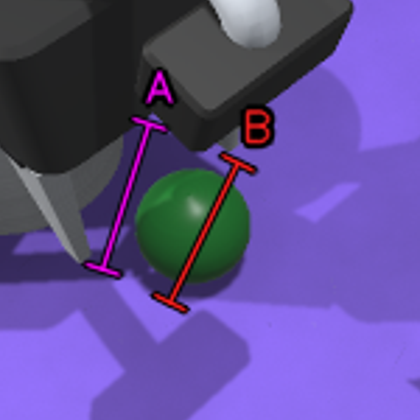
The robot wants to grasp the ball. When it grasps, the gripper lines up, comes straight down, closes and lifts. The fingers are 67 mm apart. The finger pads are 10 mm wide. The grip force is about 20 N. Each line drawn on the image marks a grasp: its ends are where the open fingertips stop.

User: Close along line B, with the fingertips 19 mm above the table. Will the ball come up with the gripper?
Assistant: Yes
